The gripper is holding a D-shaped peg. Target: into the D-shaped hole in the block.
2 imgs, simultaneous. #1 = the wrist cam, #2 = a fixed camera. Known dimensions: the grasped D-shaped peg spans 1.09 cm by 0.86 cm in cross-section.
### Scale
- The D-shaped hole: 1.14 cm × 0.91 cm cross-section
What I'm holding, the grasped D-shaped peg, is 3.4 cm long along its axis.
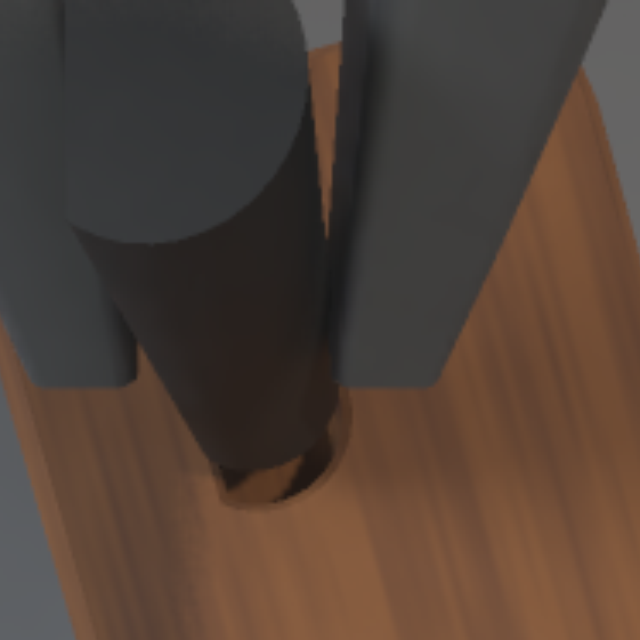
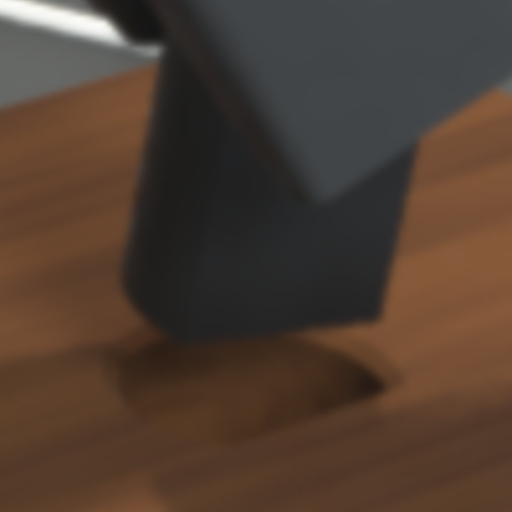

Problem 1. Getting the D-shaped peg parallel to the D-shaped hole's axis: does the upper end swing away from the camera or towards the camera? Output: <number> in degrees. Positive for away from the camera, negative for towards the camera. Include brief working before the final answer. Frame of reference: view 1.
Tip at [253, 384]
30 mm back along its center line: [169, 135]
If it were straight, that would be at [267, 103]
The difference has a component of 33.8 px towards the camera
At about 26.97 px/mm, that's 33.8 / 26.97 = 1.3 mm
Its upper end leans asin(1.3 / 30) = 2° that way, so its tip points away from the camera
Final answer: 2
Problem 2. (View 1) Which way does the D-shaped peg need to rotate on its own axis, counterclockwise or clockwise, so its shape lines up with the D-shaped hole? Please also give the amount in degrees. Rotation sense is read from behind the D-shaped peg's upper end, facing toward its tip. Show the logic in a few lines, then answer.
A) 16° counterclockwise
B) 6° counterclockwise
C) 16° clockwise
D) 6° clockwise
Across its tip, its midline runs from [187, 386] to [321, 381]
Matched to the D-shaped hole, that would run from [189, 405] to [318, 362]
So it's rolled about 16° clockwise
Final answer: A
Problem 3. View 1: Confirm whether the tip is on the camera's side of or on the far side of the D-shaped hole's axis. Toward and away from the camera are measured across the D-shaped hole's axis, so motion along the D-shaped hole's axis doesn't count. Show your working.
View 1: tip at [253, 384], D-shaped hole at [257, 416]
View 2: tip at [250, 293], D-shaped hole at [254, 378]
Let g be the gap along the axis, d the offset away from view 1's camera, and s the offset to the right in view 1
s ≈ -0.4 mm
In view 1 it looks 1.9 mm out along the axis: 0.31 g + 0.95 d + 0.01 s = 1.9
In view 2 it looks 3.5 mm out along the axis: 0.89 g - 0.2 d + 0.41 s = 3.5
Solving: g = 4.3 mm, d = 0.6 mm
Final answer: Far side
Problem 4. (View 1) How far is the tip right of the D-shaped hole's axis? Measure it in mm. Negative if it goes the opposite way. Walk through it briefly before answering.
Tip at [253, 384], D-shaped hole at [257, 416]
Gap along the axis ≈ 4.2 mm
Pushed straight in, it lands at [252, 406]
Its miss has a component of 5.8 px left
Scale that way ≈ 14.93 px/mm
Offset = 5.8 / 14.93 = 0.4 mm
Final answer: -0.4
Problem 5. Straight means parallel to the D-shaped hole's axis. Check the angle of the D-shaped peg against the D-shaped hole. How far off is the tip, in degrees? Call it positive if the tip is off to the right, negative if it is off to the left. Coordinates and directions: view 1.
+7°
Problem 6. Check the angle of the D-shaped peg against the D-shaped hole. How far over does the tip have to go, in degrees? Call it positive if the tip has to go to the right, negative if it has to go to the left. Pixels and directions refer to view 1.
-7°
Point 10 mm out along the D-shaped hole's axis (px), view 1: [261, 361]
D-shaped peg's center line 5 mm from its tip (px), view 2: [271, 190]
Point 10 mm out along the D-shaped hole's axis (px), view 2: [274, 160]
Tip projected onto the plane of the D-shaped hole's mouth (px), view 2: [242, 384]
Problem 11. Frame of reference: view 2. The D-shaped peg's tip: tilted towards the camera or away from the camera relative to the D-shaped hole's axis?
Away
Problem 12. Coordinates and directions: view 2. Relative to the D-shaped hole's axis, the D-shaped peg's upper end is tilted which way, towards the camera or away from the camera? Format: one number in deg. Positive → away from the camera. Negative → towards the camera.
-5
